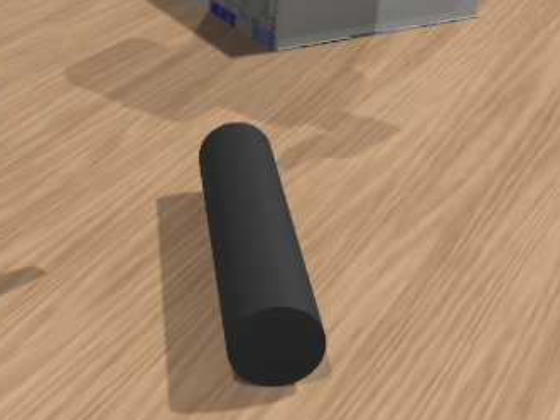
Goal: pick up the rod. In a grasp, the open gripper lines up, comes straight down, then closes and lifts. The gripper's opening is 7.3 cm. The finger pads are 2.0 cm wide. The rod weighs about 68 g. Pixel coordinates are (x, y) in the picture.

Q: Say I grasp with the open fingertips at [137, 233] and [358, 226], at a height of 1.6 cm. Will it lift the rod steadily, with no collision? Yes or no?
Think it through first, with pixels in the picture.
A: Way in: clear.
The fingers overlap it by 1.1 cm from their tips.
Width at the pads: 2.7 cm
Once gripped, the pads press on it about 15° from head-on.
Weight: about 68 g
Center of mass: [252, 237], 0.1 cm horizontally from the middle of where it's gripped
The pads can hold that.
Answer: Yes
